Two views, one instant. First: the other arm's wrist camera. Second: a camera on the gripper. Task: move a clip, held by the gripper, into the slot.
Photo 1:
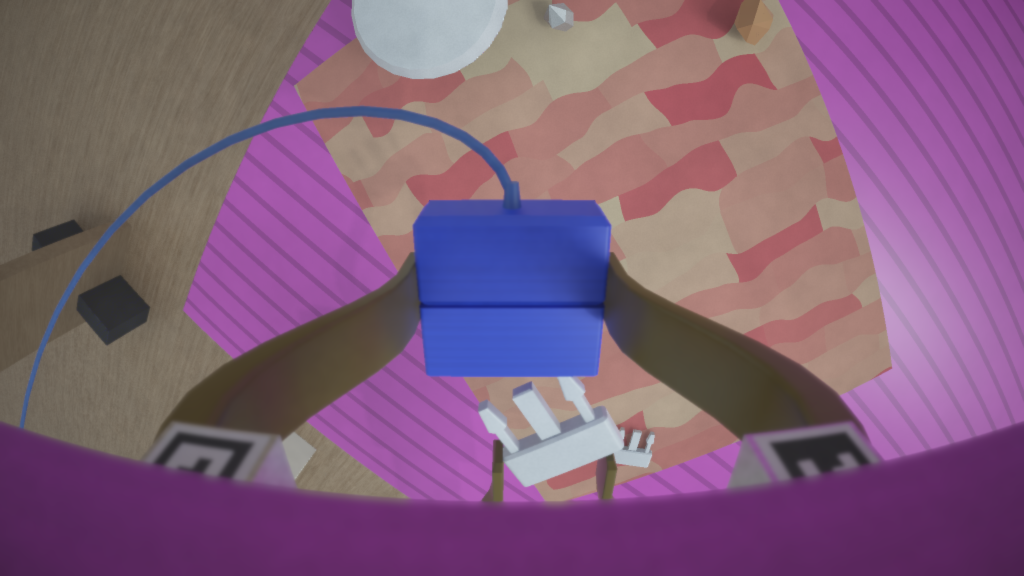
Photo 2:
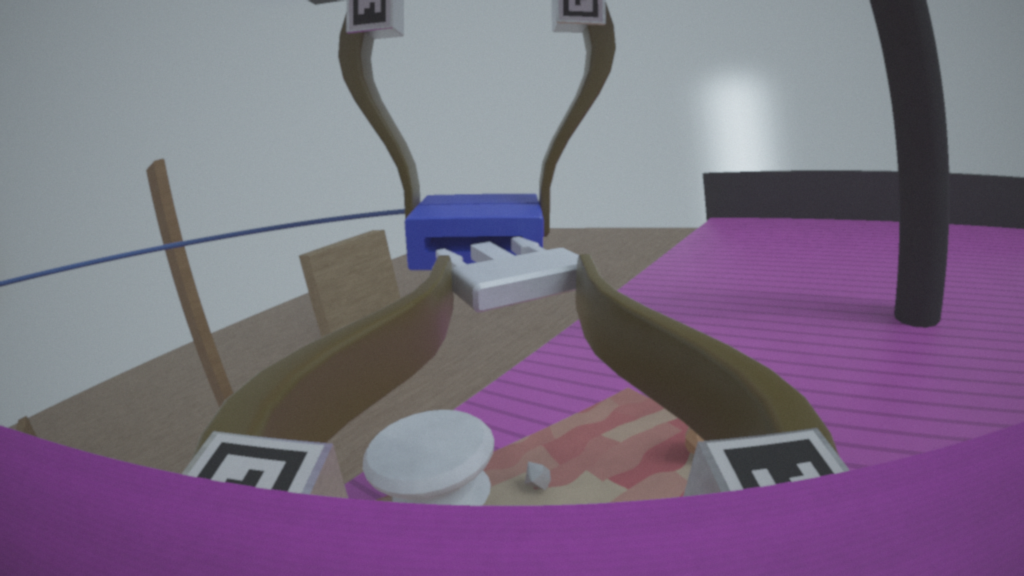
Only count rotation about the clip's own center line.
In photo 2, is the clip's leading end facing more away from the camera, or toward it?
away
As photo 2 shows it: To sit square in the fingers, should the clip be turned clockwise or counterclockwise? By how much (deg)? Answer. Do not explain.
0°
